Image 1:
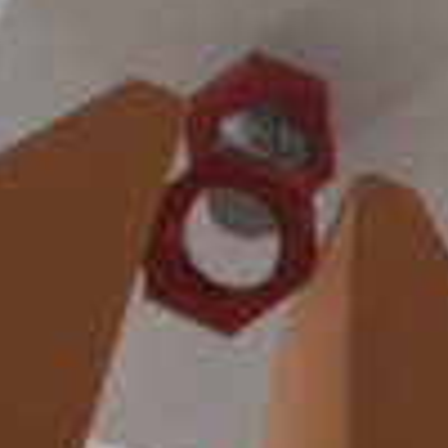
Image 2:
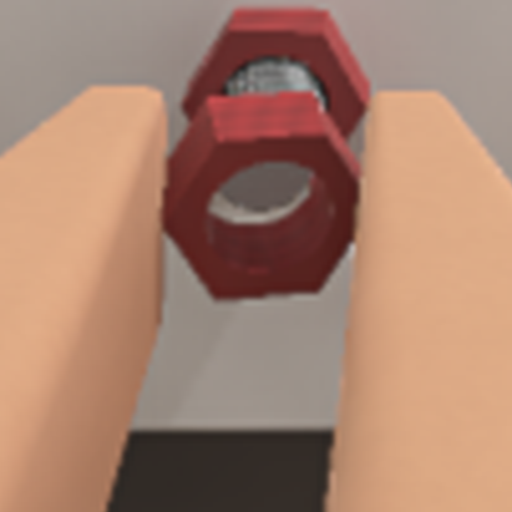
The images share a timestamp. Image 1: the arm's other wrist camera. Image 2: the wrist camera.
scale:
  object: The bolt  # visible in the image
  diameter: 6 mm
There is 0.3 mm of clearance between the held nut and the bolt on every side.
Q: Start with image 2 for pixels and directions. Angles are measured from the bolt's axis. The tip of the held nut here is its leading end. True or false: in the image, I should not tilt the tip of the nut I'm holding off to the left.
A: True
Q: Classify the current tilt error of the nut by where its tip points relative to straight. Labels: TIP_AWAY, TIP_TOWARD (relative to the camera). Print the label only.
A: TIP_TOWARD
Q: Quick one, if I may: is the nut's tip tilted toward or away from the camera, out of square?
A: Toward
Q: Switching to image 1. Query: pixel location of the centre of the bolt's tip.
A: [249, 198]
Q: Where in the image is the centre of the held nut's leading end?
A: [239, 232]
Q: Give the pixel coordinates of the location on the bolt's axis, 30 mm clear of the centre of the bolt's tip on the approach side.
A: [206, 418]
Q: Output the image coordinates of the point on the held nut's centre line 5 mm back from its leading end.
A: [221, 244]
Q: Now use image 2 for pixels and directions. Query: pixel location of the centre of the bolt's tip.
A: [261, 164]
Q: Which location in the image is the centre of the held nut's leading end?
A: [256, 170]
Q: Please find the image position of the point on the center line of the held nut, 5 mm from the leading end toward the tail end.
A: [270, 217]
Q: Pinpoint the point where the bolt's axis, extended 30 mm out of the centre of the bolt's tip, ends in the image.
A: [207, 410]
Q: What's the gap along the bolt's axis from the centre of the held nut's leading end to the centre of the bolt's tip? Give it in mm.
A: 3.4 mm
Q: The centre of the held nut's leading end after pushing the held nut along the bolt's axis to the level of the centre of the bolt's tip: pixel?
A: [261, 148]
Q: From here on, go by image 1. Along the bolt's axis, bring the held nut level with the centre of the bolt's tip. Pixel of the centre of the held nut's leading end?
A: [243, 212]
